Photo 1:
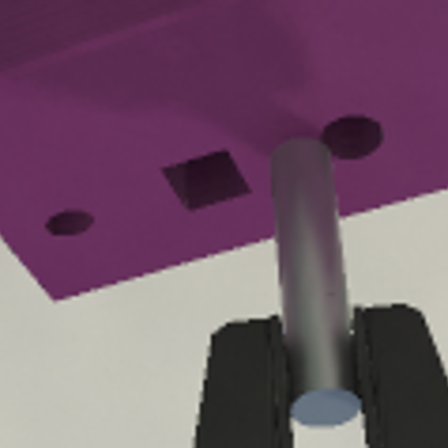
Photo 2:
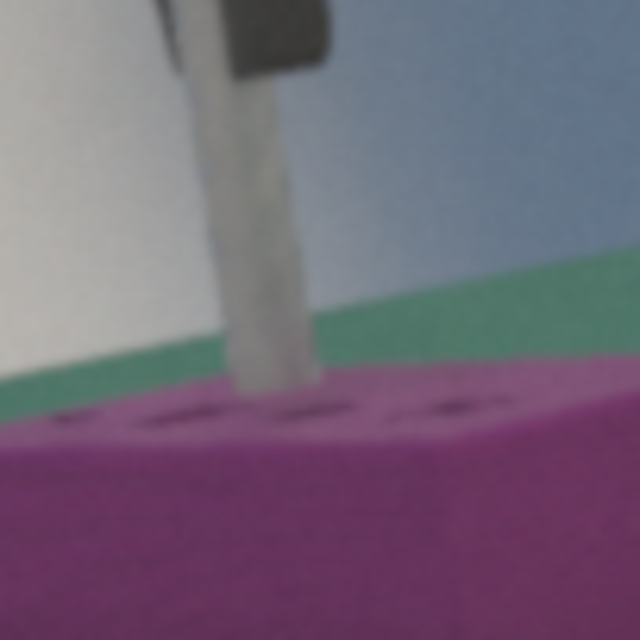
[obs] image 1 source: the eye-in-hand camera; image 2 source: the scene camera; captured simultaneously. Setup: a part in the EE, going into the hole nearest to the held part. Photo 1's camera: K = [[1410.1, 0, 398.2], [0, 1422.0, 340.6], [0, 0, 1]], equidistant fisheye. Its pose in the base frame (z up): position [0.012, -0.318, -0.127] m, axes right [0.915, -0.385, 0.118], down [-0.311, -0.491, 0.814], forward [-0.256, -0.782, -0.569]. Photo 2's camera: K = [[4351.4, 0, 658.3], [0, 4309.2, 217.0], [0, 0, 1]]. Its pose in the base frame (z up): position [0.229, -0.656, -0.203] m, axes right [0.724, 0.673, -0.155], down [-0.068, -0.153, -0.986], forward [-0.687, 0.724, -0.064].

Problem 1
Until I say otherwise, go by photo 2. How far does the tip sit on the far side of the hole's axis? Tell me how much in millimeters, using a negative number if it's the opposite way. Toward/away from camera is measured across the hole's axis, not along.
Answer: 6
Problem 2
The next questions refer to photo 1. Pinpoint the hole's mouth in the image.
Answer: (352, 137)
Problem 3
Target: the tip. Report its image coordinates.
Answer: (300, 159)
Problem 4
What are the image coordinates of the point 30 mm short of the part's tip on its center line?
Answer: (323, 382)
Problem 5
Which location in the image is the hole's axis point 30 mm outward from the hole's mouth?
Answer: (381, 356)
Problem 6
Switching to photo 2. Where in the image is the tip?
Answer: (277, 387)
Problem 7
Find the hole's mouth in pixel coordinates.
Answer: (315, 411)
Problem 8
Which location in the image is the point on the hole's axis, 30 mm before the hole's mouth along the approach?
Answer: (254, 38)
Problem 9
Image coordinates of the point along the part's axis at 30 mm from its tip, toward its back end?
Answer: (218, 19)
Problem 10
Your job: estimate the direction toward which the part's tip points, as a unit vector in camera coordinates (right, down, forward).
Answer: [0.15, 0.99, 0.06]
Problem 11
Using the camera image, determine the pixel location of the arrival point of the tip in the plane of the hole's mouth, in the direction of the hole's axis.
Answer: (281, 410)
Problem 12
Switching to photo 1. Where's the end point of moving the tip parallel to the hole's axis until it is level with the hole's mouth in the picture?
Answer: (299, 147)
